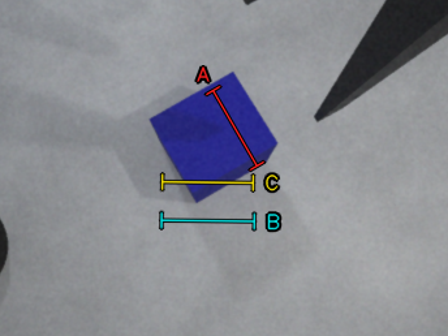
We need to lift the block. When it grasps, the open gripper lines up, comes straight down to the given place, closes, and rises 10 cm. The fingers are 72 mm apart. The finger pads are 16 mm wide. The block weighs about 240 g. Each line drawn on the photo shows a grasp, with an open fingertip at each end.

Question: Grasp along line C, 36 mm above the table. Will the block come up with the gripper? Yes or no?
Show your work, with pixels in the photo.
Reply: Open fingertips: (162, 181) and (253, 182)
Way in: clear.
The fingers overlap it by 21 mm from their tips.
They meet a corner or a slope.
That's too steep for friction to hold.
Answer: No
